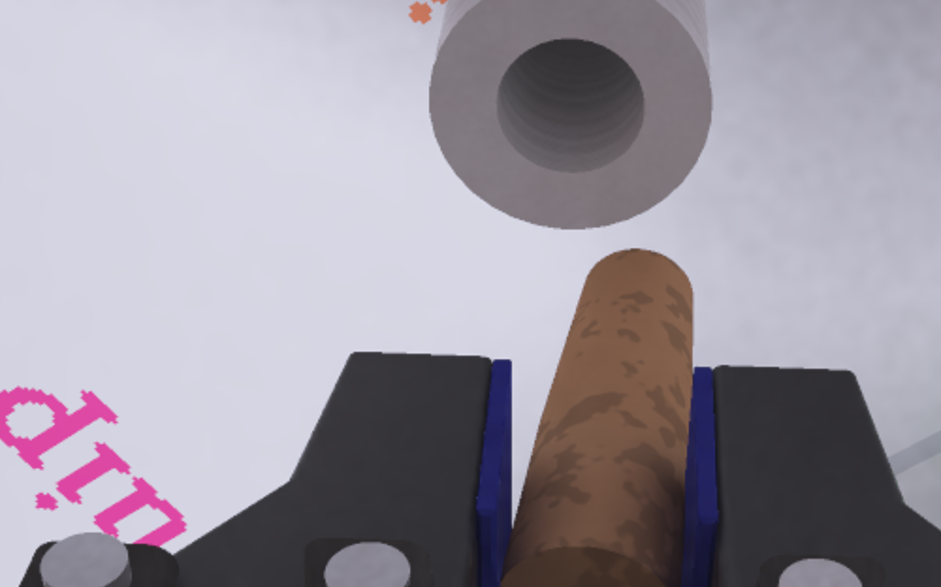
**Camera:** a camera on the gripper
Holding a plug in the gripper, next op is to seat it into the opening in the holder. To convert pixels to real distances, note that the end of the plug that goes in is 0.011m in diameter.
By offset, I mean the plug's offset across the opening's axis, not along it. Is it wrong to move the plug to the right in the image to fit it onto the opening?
Yes
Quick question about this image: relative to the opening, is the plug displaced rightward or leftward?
It's displaced rightward.
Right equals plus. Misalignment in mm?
5.9 mm
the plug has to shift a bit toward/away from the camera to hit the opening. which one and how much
toward, 13.5 mm
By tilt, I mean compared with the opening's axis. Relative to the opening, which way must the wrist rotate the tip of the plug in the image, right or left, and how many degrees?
Left, 5 degrees
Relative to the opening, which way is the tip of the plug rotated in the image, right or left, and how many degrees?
Right, 5 degrees
